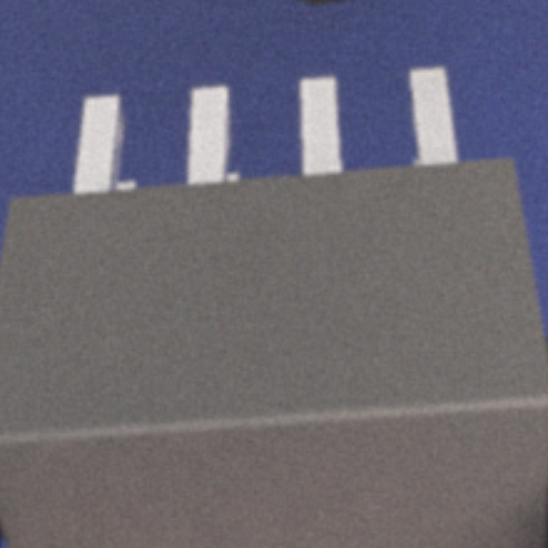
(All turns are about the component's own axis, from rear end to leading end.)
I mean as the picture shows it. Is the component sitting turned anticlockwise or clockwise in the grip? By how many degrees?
5.6° anticlockwise
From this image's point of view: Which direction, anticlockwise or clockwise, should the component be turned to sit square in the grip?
clockwise
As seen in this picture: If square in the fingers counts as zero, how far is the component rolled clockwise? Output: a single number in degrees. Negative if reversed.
-5.6
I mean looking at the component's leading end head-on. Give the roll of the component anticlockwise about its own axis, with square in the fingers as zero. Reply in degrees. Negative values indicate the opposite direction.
-5.6
